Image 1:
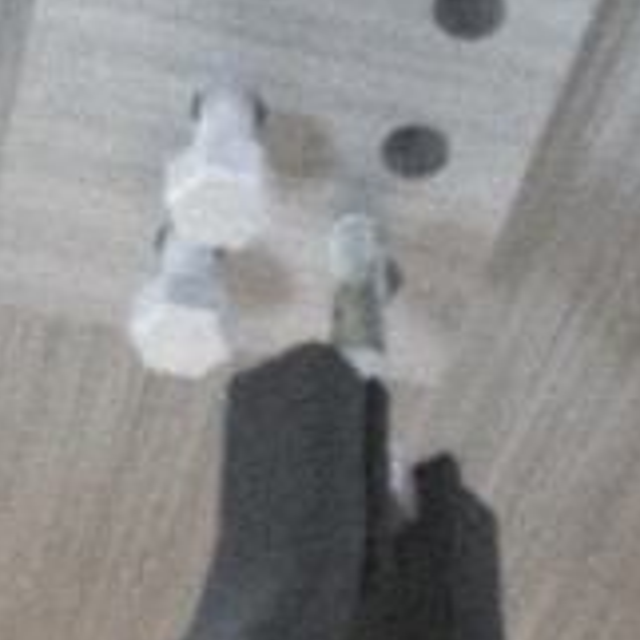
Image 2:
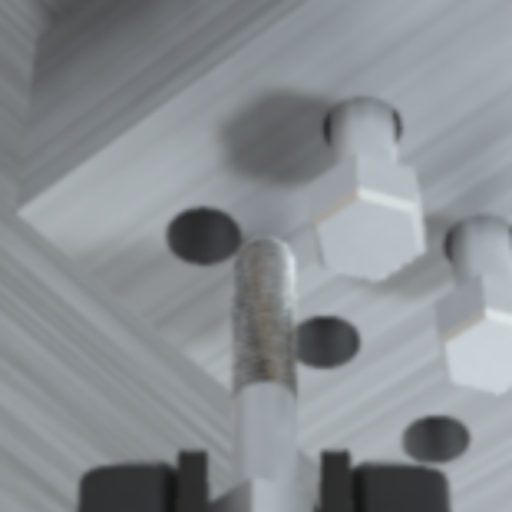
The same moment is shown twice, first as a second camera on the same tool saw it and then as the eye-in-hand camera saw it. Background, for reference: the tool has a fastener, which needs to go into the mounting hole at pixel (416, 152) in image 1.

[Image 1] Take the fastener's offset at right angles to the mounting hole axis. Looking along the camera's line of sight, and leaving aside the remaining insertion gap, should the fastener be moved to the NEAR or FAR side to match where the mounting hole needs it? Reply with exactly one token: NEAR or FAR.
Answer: NEAR
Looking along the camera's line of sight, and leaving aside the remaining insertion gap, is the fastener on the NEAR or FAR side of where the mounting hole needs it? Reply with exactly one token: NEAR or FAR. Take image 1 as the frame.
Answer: FAR
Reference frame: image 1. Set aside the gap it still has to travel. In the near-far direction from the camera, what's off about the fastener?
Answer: It's too far from the camera.
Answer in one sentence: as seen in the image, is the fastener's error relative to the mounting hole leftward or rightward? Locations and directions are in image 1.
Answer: Its error is leftward.
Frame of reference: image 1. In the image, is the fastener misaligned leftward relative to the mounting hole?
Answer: Yes
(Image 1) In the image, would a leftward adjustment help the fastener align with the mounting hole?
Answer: No
